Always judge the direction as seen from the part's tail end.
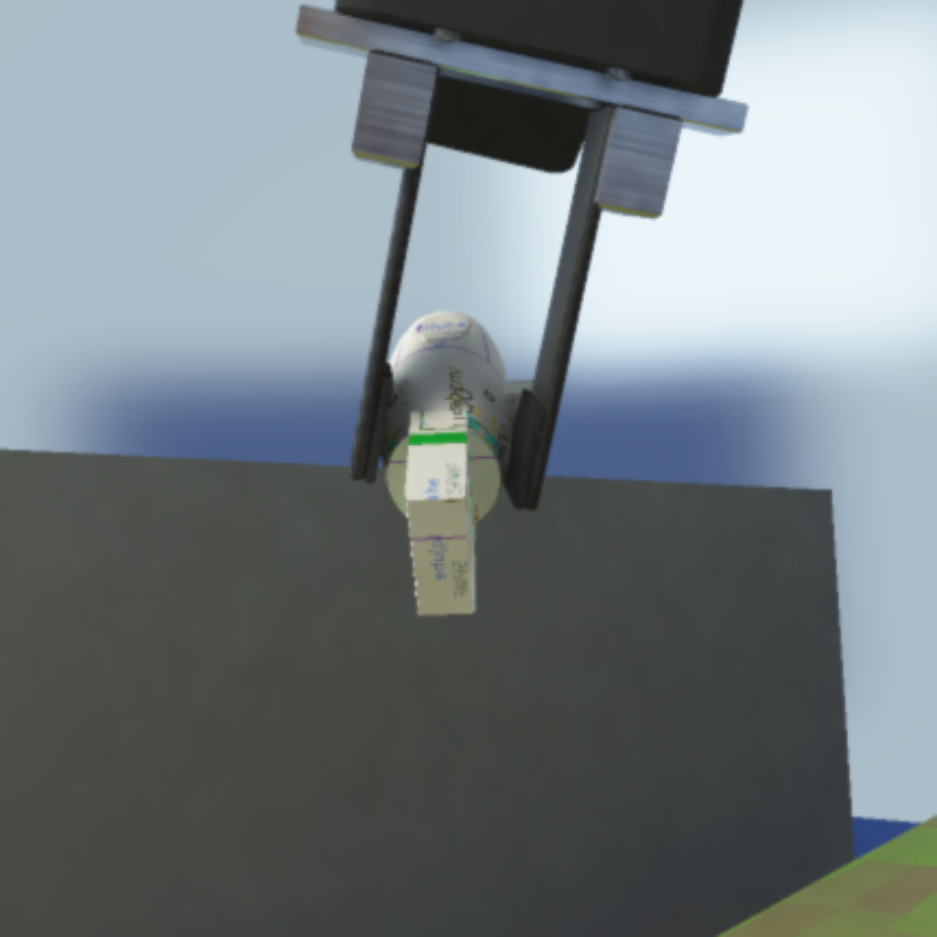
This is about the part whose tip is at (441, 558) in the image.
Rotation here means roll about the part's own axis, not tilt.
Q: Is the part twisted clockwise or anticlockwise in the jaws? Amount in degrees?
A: Clockwise, 16 degrees
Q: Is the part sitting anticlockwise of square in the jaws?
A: No
